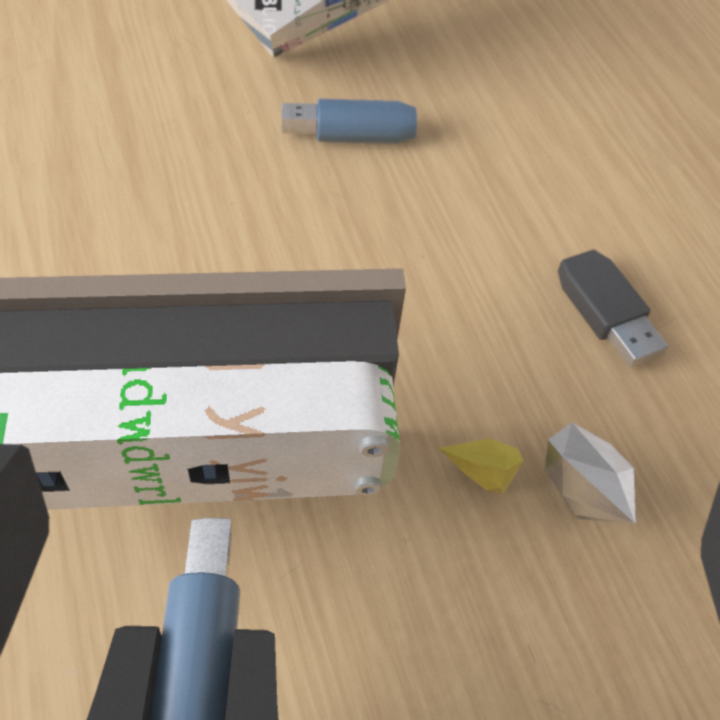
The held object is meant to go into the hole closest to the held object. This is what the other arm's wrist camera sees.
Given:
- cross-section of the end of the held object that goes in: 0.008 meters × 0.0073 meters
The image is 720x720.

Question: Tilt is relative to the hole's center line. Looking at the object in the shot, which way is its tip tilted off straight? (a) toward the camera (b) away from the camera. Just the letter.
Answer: b

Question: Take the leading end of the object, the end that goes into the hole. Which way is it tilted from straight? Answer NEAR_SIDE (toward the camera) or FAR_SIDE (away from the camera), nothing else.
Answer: FAR_SIDE

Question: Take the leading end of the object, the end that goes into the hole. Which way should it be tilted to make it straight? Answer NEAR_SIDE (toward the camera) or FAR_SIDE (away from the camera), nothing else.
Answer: NEAR_SIDE

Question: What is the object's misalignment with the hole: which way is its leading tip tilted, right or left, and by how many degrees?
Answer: Right, 5 degrees

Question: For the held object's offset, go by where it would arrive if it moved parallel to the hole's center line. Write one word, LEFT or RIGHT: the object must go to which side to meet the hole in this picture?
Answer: LEFT

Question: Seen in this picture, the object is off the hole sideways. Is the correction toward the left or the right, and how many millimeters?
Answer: Toward the left, 0.8 mm

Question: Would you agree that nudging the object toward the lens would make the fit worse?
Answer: No
